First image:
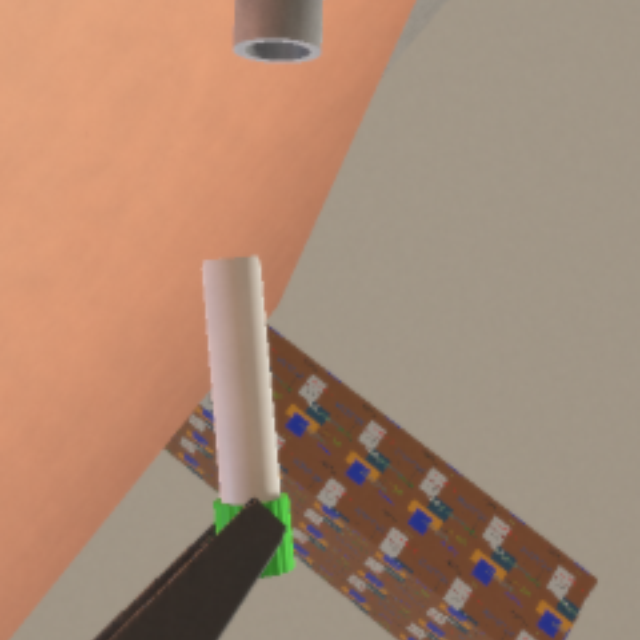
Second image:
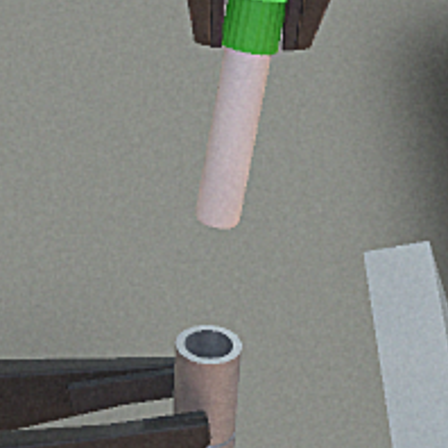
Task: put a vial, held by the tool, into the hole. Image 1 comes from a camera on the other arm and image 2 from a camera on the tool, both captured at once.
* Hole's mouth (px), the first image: (277, 51)
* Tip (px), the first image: (230, 258)
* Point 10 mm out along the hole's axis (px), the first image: (274, 119)
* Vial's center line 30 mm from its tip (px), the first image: (249, 483)
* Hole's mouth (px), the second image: (208, 344)
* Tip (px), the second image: (216, 220)
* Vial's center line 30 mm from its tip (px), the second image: (246, 58)
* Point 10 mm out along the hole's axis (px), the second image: (211, 299)
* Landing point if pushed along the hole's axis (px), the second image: (208, 360)
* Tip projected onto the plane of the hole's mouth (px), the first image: (240, 49)

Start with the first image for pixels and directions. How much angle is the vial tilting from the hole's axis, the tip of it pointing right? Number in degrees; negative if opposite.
-8

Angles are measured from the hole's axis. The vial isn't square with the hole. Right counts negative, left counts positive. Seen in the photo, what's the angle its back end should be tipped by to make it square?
8°

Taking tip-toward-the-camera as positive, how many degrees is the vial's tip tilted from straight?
8 degrees

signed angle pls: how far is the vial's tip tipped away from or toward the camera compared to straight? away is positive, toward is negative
-8°

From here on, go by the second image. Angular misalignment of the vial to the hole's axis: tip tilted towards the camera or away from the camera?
Towards
